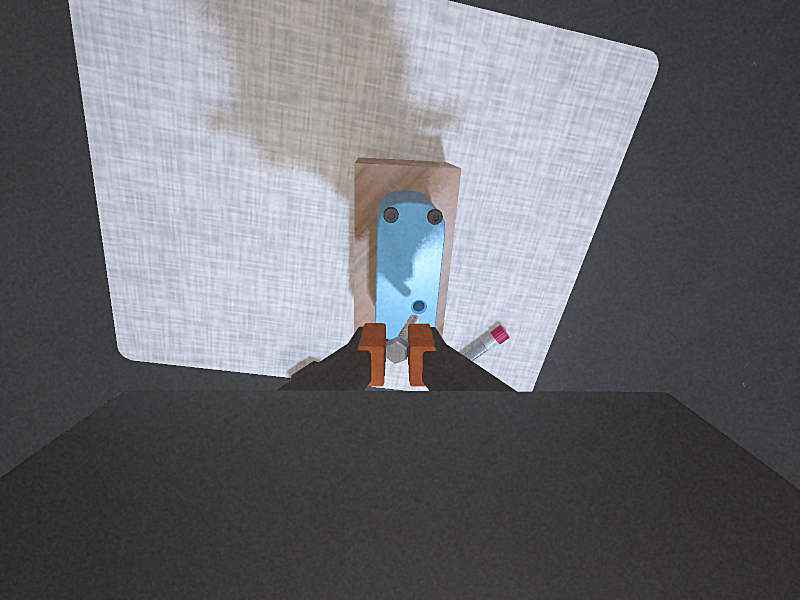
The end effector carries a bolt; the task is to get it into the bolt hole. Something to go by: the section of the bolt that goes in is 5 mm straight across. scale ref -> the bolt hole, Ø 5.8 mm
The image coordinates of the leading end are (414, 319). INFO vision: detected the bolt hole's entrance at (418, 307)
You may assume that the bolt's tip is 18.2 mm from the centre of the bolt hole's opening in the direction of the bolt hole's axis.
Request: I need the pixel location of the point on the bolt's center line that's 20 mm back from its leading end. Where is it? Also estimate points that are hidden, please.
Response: (404, 336)
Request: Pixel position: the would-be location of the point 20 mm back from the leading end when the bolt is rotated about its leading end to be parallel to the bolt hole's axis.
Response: (418, 343)
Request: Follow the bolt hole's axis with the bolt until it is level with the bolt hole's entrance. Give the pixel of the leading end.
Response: (410, 302)
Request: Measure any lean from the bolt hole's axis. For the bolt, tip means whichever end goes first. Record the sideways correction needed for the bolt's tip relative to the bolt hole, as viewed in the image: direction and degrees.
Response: Left, 14°
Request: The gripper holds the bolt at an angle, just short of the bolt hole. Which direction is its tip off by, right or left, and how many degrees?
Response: Right, 14 degrees
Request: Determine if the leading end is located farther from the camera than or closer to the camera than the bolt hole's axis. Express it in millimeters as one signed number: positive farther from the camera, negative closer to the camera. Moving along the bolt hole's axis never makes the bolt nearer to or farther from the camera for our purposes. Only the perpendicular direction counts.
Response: -3.3
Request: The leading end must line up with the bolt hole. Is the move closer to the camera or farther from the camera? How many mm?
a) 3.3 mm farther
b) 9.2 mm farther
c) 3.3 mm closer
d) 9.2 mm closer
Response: a
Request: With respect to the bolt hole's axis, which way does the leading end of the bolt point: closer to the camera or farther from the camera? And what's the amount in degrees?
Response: 11 deg farther
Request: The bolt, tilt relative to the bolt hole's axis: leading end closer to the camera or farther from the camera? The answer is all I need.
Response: Farther
